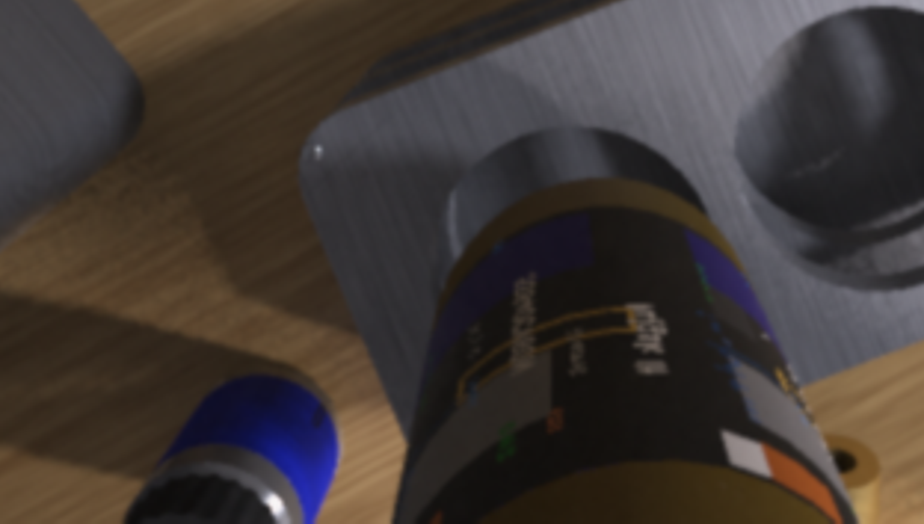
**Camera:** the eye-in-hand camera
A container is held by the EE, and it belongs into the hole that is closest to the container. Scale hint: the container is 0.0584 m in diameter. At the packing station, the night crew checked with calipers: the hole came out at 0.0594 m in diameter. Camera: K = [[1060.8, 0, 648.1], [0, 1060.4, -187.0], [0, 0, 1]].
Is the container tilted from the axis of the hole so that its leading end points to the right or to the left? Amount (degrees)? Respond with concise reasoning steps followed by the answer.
Leading end at (596, 335)
30 mm back along its center line: (606, 431)
If it were straight, that would be at (587, 442)
The difference has a component of 17.8 px to the right
At about 6.58 px/mm, that's 17.8 / 6.58 = 2.7 mm
Its tail end leans asin(2.7 / 30) = 5° that way, so its leading end points to the left
Answer: left, 5°
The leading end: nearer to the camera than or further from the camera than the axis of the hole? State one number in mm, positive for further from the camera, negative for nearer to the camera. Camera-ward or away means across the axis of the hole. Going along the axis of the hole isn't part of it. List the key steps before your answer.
Leading end at (596, 335), hole at (574, 268)
Gap along the axis ≈ 25.8 mm
Pushed straight in, it lands at (601, 267)
Its miss has a component of 3.7 px nearer to the camera
Scale that way ≈ 4.78 px/mm
Offset = 3.7 / 4.78 = 0.8 mm
Answer: -0.8
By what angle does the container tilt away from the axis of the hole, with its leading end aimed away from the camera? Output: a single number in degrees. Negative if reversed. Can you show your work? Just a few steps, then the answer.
If it were straight, the container would be seen about 29° from end-on
It's seen about 26° from end-on
Its tail end leans 29 - 26 = 3° nearer to the camera, so its leading end points further from the camera
Answer: 3
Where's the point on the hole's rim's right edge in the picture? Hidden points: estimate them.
(718, 283)
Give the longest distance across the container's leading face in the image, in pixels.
309 px
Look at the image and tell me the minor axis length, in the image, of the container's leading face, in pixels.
292 px
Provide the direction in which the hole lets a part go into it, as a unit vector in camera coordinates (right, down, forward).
[-0.01, -0.05, 1.00]
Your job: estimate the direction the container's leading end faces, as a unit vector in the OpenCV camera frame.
[-0.10, 0.01, 0.99]
